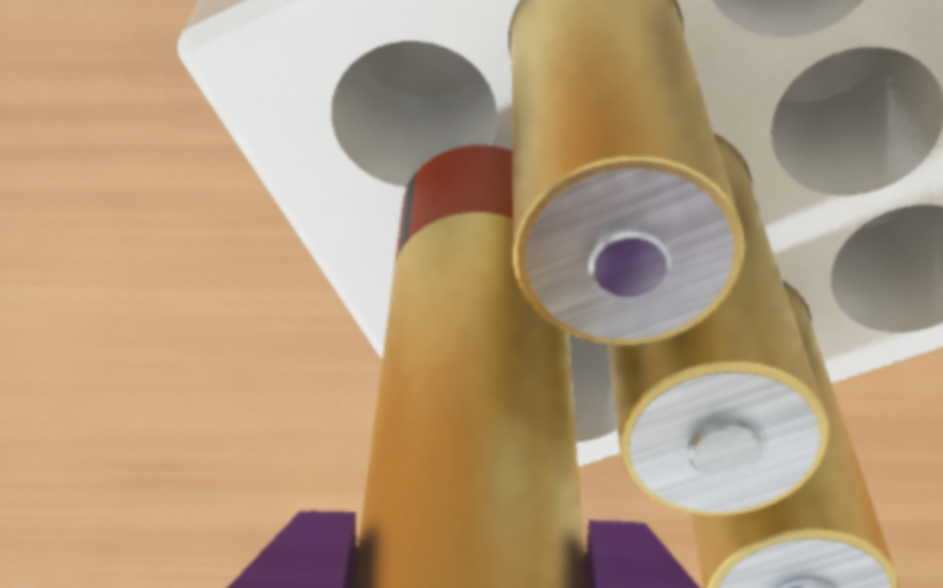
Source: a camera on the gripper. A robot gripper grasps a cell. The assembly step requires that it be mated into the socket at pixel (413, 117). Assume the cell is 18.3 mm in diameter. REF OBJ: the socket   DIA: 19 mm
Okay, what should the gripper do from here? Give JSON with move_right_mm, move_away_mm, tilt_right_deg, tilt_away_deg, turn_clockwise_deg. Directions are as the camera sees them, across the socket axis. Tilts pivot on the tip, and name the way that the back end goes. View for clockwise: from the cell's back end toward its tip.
{"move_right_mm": -8.3, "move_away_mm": -10.3, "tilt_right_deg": 0, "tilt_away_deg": 0, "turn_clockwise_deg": 0}
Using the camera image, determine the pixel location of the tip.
(480, 211)
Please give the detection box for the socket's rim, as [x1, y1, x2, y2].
[331, 40, 497, 188]
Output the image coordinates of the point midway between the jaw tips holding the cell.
(471, 533)
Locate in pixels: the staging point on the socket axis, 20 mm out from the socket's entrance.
(401, 212)
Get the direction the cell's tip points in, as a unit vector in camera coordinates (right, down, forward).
[0.04, -0.54, 0.84]
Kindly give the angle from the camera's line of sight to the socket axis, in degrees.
28 degrees
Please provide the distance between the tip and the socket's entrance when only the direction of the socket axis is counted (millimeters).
2.7 mm
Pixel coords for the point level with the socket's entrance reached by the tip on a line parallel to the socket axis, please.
(480, 199)
